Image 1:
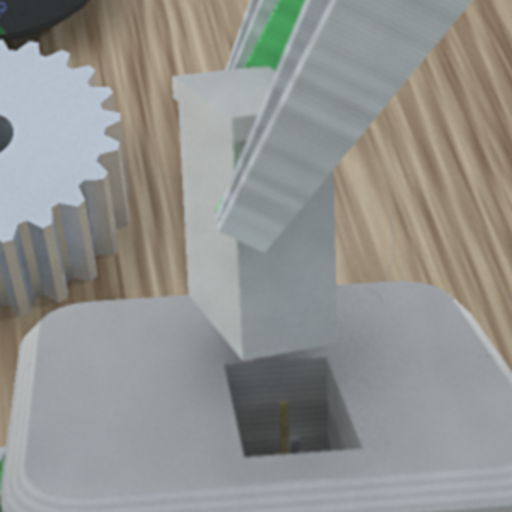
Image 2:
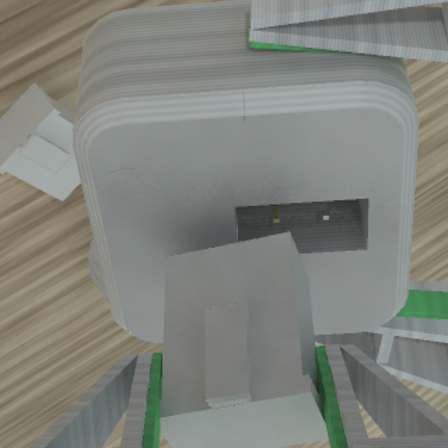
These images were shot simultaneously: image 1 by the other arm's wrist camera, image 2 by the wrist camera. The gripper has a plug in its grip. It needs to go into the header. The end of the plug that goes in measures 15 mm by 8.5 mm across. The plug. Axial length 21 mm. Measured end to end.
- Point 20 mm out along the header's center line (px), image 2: [319, 374]
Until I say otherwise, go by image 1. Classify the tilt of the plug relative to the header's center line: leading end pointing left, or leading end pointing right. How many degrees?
0°
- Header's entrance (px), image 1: [288, 403]
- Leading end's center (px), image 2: [237, 265]
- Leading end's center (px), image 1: [259, 320]
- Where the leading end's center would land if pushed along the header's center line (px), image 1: [260, 361]
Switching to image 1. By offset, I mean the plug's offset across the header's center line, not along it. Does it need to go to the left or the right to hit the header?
right
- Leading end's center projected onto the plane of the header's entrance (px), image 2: [236, 239]
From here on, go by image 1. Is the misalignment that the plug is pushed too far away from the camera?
Yes
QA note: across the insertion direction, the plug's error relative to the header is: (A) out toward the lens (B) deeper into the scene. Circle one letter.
B
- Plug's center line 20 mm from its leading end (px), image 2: [243, 419]
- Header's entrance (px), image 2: [302, 228]
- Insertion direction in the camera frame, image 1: [0.05, 0.97, 0.22]
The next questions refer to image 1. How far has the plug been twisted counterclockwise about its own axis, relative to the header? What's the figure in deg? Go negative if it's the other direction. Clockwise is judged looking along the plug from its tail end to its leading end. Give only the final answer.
13
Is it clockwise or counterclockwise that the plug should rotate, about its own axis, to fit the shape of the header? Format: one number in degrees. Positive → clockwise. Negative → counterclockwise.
13
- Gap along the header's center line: 3.9 mm
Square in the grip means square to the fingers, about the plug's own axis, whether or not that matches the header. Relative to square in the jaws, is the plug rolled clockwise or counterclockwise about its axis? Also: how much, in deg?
Counterclockwise, 15°
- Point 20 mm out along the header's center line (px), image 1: [281, 173]
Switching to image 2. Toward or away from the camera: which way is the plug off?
Away from the camera
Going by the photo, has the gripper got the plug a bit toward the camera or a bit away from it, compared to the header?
A bit away from the camera, 1.2 mm.
